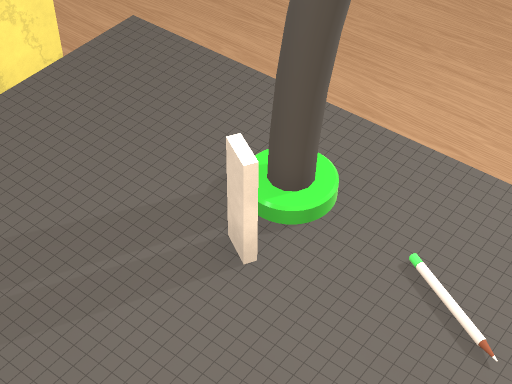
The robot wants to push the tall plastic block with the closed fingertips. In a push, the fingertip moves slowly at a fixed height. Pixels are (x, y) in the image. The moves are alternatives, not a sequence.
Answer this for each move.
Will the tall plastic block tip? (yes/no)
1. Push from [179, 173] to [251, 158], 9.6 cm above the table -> yes
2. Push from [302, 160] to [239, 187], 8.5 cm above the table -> yes
